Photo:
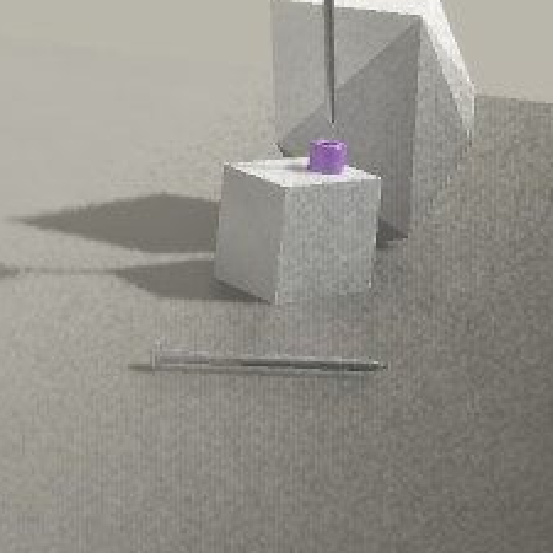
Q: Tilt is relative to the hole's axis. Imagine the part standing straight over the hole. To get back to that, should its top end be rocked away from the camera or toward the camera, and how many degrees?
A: Away from the camera, 10 degrees.
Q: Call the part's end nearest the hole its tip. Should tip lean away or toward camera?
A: toward
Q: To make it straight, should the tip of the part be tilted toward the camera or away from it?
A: The tip should be tilted 10° toward the camera.
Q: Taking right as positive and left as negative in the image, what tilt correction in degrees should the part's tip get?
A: -7°
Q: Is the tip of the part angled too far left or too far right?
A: Too far right
